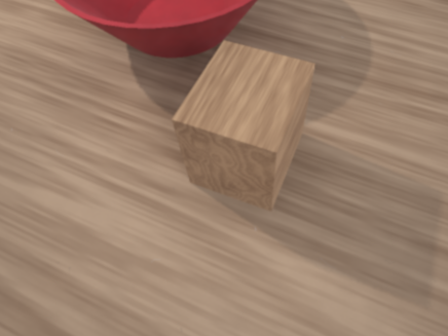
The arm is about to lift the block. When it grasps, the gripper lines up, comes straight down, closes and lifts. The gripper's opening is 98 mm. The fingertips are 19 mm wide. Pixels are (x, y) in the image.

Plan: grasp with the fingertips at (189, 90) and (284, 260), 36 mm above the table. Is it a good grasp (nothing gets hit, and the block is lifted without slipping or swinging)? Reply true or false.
false
